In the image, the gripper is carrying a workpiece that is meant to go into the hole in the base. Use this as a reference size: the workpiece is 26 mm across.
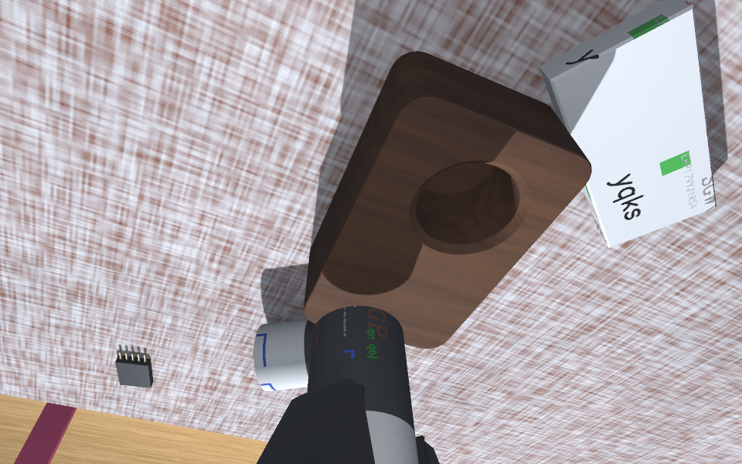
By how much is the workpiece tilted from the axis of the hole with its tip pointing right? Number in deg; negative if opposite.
-1

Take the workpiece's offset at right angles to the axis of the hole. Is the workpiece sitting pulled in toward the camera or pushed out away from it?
Pushed out away from the camera, 30.8 mm.

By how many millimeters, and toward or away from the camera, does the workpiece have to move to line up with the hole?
30.8 mm toward the camera.

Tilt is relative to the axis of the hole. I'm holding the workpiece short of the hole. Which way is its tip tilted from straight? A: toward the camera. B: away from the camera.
B

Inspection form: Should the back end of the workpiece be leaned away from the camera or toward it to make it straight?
The back end should be leaned 3° away from the camera.

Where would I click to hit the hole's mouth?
x=468, y=211

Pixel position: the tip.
x=357, y=335

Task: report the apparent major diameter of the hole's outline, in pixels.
107 px

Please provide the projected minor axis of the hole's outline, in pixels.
79 px

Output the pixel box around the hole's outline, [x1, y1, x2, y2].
[416, 167, 521, 249]

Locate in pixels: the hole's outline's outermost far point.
x=468, y=248

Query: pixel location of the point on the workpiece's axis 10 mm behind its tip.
x=358, y=365

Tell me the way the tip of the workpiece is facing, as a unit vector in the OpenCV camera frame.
[-0.03, -0.62, 0.78]

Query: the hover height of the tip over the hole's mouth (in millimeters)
11.9 mm

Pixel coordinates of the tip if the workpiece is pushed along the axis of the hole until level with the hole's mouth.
x=357, y=303
